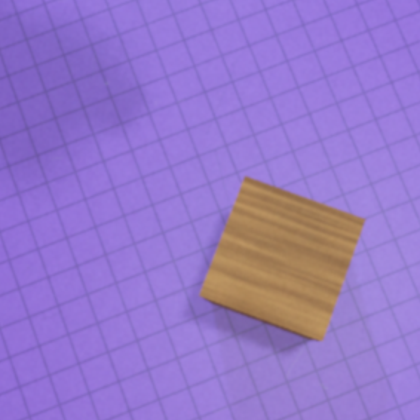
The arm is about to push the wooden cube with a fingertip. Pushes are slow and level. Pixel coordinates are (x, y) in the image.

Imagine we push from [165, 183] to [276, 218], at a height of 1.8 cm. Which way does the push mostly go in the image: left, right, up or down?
right

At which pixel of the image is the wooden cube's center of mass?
[281, 265]

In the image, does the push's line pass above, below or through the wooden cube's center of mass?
Above it

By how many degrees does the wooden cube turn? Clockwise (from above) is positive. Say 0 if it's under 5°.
26
